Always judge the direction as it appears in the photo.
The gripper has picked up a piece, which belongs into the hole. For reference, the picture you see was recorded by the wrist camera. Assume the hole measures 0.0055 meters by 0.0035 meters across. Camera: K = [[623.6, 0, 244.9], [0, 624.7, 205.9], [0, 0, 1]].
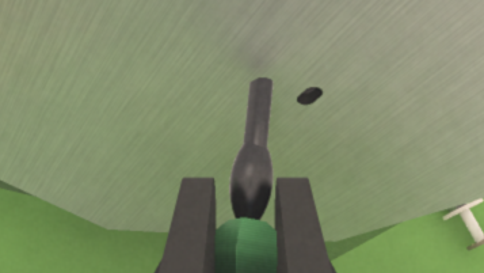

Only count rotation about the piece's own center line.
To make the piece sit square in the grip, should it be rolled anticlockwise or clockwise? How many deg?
30 deg anticlockwise

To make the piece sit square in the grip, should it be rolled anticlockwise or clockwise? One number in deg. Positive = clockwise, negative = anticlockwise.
-30

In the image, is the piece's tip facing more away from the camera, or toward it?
away
